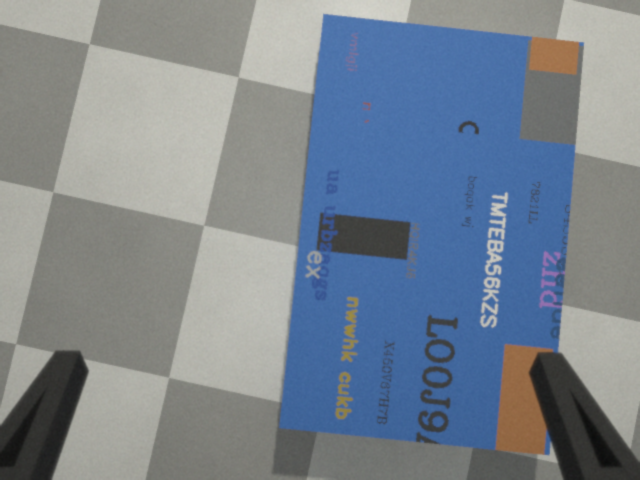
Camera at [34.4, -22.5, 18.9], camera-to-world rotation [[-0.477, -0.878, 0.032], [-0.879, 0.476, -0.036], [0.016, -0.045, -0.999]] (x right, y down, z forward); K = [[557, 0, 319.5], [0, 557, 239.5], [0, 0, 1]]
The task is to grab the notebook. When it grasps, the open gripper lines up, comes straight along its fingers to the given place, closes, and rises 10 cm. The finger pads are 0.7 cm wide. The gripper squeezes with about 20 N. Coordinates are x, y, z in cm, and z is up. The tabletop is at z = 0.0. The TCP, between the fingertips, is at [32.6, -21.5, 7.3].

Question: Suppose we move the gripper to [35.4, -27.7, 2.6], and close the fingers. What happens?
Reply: The fingers miss it, and close on air.
